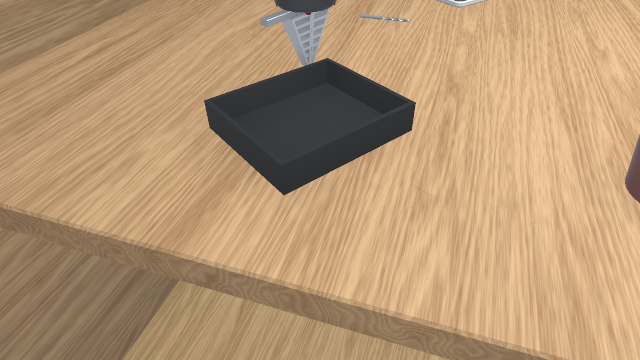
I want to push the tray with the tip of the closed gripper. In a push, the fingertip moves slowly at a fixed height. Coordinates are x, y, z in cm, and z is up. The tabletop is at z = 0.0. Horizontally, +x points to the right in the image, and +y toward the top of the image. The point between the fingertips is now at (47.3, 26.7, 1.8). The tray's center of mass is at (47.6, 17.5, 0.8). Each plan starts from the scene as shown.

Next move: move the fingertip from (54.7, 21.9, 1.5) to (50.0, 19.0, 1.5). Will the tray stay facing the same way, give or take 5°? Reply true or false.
true

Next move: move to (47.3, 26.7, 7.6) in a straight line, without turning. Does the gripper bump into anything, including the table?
No.

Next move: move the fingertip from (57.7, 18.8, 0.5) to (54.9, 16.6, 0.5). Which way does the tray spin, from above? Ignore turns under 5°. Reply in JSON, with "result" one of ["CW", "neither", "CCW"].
{"result": "CW"}

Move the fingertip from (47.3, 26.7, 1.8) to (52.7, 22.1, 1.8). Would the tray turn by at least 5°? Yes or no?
Yes

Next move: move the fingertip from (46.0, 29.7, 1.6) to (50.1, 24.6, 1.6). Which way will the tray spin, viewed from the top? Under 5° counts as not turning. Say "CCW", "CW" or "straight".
CW

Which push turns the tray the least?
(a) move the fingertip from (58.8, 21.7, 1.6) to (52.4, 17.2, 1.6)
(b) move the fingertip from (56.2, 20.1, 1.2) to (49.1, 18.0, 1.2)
(b)

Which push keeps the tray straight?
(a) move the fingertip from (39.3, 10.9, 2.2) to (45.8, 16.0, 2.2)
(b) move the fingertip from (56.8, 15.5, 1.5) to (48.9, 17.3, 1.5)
(a)
